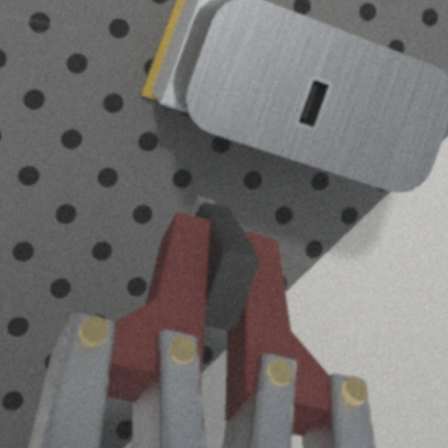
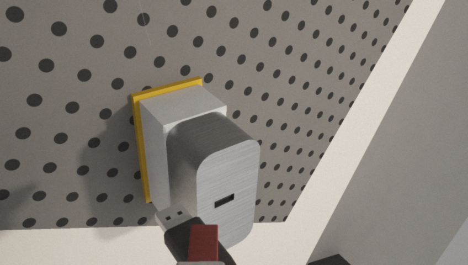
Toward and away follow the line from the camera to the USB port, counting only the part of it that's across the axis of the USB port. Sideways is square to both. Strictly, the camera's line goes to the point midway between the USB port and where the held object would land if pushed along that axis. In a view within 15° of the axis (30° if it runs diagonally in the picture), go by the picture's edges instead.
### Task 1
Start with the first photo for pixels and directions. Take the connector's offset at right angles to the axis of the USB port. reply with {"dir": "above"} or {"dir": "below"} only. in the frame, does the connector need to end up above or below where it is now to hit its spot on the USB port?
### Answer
{"dir": "above"}

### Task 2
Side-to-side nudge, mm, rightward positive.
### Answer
33.4 mm

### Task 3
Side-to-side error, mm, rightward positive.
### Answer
-33.4 mm
